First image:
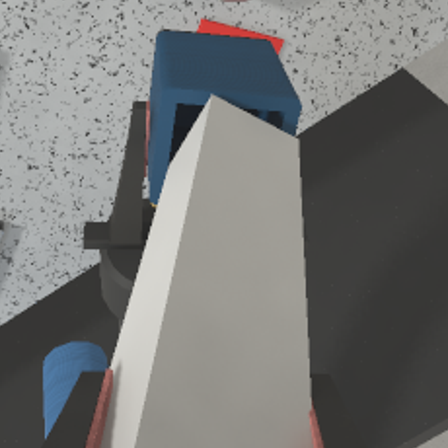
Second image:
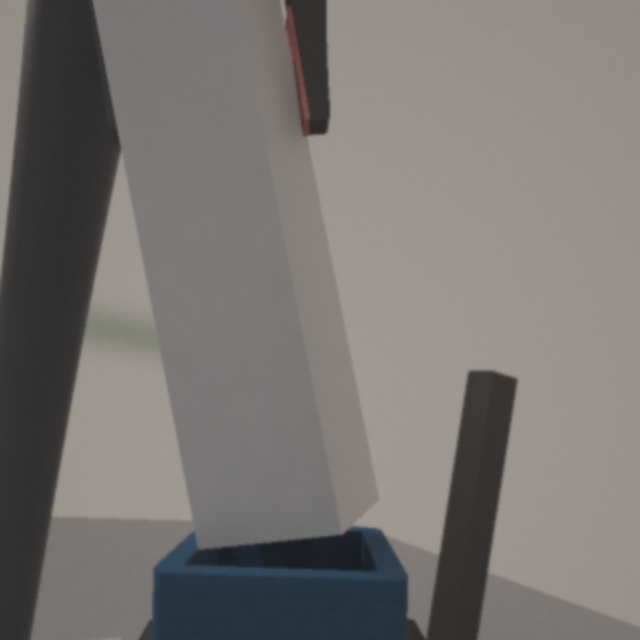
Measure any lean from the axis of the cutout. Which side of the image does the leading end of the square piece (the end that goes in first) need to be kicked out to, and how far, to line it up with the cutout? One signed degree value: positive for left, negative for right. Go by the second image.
12.0°

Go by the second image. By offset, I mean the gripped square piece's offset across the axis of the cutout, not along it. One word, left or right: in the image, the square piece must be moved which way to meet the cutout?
left

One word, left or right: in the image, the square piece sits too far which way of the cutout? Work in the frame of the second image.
right

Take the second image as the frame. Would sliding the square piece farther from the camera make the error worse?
Yes

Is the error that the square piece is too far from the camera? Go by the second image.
Yes

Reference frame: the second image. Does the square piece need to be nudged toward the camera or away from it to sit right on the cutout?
Toward it
